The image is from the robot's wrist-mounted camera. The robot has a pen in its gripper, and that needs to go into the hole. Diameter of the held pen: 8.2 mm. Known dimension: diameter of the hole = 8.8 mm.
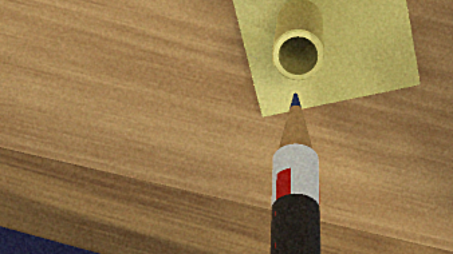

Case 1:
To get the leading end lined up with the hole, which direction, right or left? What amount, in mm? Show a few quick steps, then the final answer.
Leading end at (295, 94), hole at (298, 55)
Gap along the axis ≈ 28.0 mm
Pushed straight in, it lands at (297, 55)
Its miss has a component of 0.2 px left
Scale that way ≈ 4.5 px/mm
Offset = 0.2 / 4.5 = 0.0 mm
Final answer: 0.0 mm
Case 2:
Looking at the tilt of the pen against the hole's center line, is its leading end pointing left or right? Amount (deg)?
2 degrees left
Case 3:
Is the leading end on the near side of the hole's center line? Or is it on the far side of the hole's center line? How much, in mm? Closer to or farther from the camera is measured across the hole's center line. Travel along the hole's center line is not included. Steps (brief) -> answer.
Leading end at (295, 94), hole at (298, 55)
Gap along the axis ≈ 28.0 mm
Pushed straight in, it lands at (297, 55)
Its miss has a component of 0.3 px to the near side
Scale that way ≈ 4.38 px/mm
Offset = 0.3 / 4.38 = 0.1 mm
Final answer: 0.1 mm to the near side
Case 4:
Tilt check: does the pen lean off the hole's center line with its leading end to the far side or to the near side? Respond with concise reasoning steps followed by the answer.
Leading end at (295, 94)
30 mm back along its center line: (295, 212)
If it were straight, that would be at (292, 153)
The difference has a component of 65.0 px to the far side
At about 5.56 px/mm, that's 65.0 / 5.56 = 11.7 mm
Its back end leans asin(11.7 / 30) = 23° that way, so its leading end points to the near side
Final answer: near side
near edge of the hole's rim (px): (299, 36)
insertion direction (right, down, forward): [0.02, -0.41, 0.91]
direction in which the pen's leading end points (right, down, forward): [0.00, -0.73, 0.68]
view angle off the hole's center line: 16 degrees
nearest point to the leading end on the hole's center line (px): (295, 95)
